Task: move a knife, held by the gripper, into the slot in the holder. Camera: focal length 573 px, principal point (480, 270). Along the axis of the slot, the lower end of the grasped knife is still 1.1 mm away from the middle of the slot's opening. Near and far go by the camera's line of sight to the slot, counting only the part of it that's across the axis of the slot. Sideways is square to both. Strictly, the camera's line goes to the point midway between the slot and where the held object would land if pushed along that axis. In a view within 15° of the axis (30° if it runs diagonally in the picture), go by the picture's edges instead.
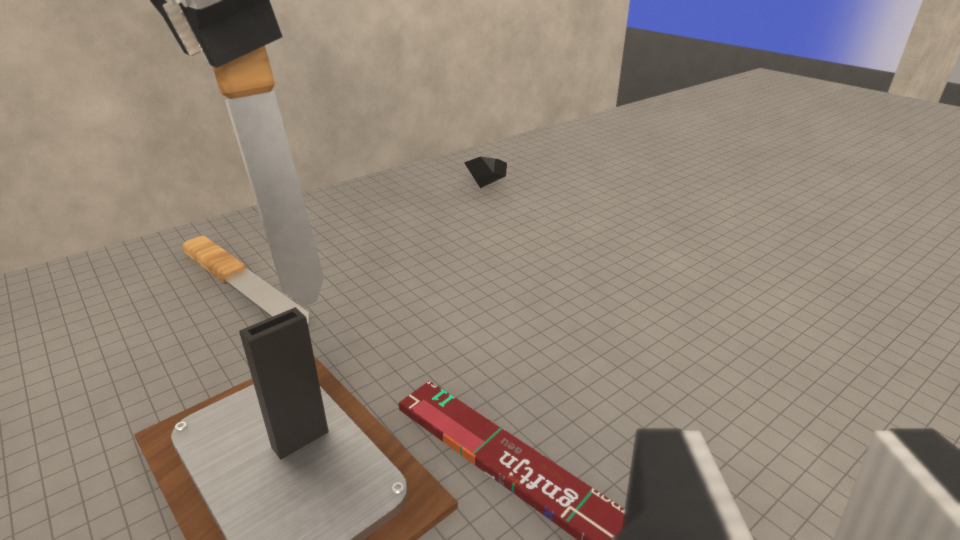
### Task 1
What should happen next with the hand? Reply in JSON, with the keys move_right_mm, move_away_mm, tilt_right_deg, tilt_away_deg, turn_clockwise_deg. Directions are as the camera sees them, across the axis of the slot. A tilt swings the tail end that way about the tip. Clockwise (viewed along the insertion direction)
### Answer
{"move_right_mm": -13.5, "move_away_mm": -5.5, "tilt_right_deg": 4, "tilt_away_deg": -11, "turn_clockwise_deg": 0}

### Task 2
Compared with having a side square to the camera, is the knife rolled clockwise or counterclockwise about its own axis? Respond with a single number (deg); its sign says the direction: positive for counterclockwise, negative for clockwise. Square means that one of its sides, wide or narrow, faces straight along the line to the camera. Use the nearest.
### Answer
19.6

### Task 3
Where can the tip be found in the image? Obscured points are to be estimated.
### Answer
(309, 304)

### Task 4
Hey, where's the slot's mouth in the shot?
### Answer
(273, 323)

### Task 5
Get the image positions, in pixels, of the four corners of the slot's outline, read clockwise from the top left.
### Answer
(247, 330), (292, 311), (297, 315), (252, 335)

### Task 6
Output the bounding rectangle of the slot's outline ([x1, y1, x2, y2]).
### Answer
[247, 311, 297, 335]

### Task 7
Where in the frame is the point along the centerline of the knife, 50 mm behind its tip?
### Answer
(271, 171)

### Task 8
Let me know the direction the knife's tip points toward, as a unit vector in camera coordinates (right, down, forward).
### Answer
[0.14, 0.91, 0.39]

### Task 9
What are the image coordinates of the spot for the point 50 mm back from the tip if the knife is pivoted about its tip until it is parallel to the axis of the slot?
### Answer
(285, 177)

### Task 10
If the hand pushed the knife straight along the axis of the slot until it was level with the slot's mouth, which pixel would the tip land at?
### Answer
(309, 306)

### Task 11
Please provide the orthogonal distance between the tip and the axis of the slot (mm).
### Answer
14.6 mm
